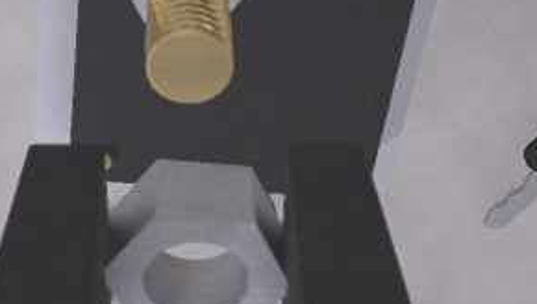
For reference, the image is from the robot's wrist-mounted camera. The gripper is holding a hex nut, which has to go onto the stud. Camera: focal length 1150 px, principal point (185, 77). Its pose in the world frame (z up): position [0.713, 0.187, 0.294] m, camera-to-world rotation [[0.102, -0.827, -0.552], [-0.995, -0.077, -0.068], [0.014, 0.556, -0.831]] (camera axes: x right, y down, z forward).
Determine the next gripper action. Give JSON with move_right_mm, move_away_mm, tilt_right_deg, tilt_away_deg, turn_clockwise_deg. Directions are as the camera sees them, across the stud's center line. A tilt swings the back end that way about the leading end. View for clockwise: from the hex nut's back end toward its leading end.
{"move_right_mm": -0.2, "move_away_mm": -9.4, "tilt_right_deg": 1, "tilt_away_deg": -1, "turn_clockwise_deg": 0}

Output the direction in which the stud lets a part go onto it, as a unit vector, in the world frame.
[0.00, 0.00, -1.00]

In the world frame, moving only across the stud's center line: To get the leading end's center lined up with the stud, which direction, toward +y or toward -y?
+y

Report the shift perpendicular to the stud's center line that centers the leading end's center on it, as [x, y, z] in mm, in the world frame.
[9.3, 1.4, 0.0]

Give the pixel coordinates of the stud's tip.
(189, 69)

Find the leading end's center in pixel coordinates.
(195, 222)

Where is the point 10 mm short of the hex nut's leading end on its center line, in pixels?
(196, 280)

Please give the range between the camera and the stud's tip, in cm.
15.2 cm

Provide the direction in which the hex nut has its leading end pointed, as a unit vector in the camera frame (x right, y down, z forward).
[0.00, -0.57, 0.82]

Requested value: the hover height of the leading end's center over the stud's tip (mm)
19.9

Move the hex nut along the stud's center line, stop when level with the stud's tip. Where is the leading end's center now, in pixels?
(192, 126)

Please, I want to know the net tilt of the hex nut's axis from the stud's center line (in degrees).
1
